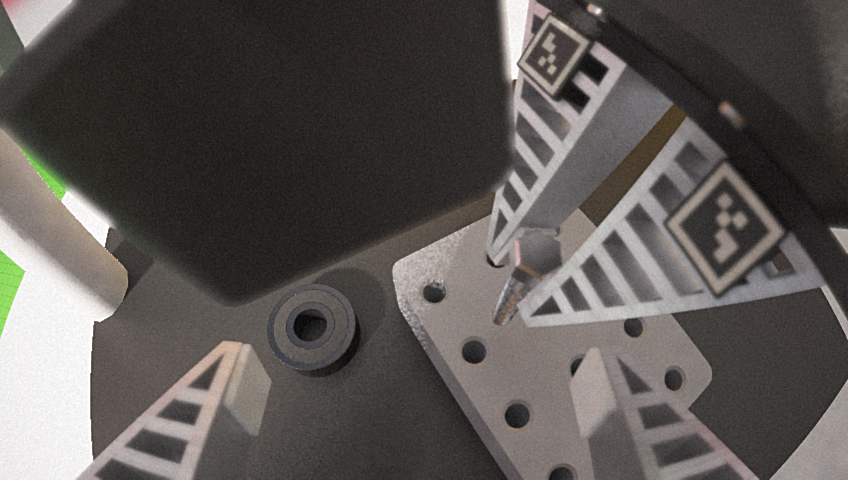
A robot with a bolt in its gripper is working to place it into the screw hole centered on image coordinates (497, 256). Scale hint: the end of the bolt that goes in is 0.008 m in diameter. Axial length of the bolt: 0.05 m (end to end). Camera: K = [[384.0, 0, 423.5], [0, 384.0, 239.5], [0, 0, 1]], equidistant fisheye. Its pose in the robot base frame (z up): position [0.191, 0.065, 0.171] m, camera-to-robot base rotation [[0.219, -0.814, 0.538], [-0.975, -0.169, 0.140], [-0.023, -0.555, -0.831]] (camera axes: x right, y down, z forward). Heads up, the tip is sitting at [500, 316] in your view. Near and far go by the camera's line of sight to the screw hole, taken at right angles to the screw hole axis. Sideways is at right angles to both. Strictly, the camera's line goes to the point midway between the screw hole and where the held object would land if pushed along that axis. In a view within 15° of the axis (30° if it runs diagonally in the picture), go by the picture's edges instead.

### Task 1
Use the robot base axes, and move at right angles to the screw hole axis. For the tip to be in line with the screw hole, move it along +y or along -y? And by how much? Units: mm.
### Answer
+y, 4 mm
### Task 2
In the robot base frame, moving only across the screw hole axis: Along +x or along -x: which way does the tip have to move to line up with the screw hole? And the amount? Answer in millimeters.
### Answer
+x, 31 mm
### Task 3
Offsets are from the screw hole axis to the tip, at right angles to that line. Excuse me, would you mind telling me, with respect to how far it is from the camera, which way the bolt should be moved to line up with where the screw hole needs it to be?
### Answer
Farther from the camera
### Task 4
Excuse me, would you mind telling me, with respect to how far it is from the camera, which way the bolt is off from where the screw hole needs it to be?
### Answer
Too near the camera
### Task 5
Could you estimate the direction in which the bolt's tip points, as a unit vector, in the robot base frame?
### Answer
[0.07, 0.06, -1.00]
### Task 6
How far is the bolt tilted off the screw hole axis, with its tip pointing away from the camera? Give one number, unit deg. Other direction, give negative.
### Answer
3
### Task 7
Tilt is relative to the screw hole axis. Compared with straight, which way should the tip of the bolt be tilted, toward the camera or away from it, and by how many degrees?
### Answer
Toward the camera, 3°
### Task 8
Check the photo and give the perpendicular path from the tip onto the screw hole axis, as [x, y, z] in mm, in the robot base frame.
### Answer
[31.5, 3.5, 0.0]
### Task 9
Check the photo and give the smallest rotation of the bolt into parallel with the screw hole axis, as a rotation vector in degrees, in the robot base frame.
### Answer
[-3, 4, 0]
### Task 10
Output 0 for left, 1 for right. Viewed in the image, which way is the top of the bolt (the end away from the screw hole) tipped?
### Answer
1
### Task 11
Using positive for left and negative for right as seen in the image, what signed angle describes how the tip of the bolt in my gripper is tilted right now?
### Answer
4°
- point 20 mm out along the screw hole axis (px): [504, 229]
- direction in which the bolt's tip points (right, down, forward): [-0.02, 0.49, 0.87]
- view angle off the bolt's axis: 22°
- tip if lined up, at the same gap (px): [501, 243]
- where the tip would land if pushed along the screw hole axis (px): [496, 326]
